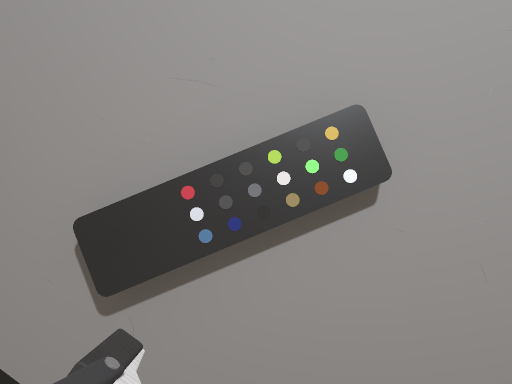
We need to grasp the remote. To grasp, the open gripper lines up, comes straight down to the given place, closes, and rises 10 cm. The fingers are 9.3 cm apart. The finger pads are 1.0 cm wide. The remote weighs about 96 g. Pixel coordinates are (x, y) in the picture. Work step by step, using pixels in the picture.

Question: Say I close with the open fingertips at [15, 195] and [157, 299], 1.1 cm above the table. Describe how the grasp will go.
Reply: Way in: clear.
The fingers overlap it by 0.6 cm from their tips.
They meet a corner or a slope.
That's too steep for friction to hold.
Answer: It slips out as the fingers close.
